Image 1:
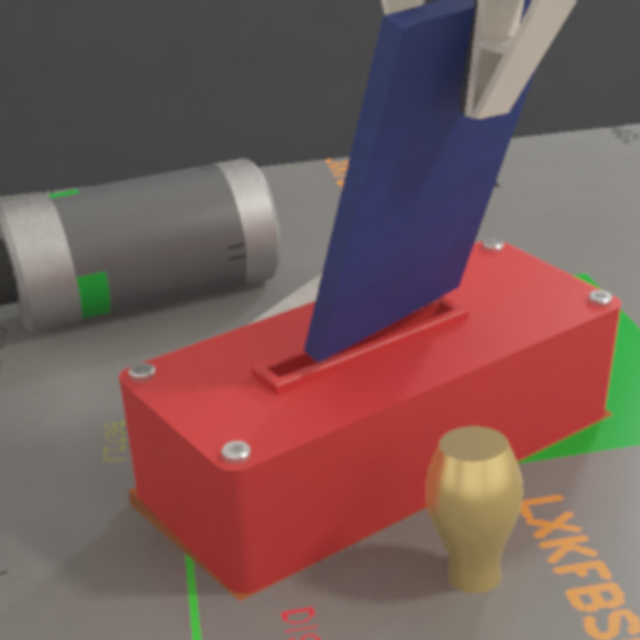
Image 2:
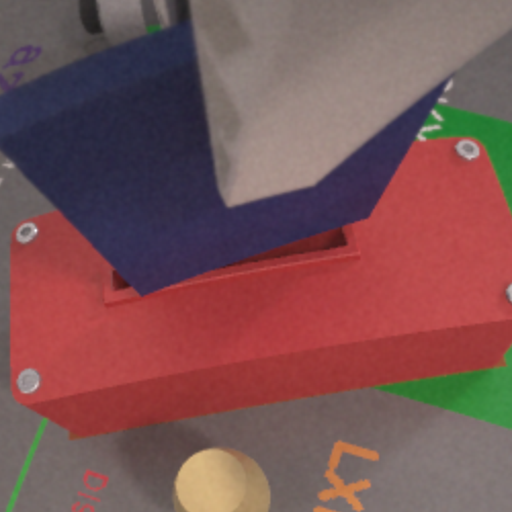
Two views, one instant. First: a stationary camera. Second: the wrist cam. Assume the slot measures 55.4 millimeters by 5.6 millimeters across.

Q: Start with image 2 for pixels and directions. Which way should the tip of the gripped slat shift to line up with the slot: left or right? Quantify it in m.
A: left, 0.006 m
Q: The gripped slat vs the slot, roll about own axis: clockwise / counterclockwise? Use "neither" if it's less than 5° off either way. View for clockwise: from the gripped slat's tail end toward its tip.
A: counterclockwise
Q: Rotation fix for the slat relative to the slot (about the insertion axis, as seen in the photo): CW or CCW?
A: CW
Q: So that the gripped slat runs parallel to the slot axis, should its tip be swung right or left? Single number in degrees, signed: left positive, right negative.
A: -3
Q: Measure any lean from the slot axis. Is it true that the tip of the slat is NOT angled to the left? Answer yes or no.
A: no
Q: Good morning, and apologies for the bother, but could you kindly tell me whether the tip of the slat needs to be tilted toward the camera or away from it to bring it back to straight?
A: Toward
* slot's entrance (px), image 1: (364, 336)
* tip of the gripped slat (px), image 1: (385, 317)
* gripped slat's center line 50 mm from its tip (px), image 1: (437, 143)
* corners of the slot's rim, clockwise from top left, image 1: (266, 366), (439, 300), (453, 308), (279, 376)
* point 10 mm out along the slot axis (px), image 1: (364, 301)
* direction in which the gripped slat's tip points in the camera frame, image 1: [-0.22, 0.68, 0.70]
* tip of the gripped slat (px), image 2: (252, 244)
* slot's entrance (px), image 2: (226, 255)
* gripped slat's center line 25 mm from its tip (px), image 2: (251, 208)
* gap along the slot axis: 0.003 m
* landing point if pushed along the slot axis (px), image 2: (253, 251)
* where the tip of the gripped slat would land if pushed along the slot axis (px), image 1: (385, 329)
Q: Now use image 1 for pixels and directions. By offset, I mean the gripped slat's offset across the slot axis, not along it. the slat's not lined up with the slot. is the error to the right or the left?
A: to the right
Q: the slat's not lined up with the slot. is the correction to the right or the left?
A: to the left
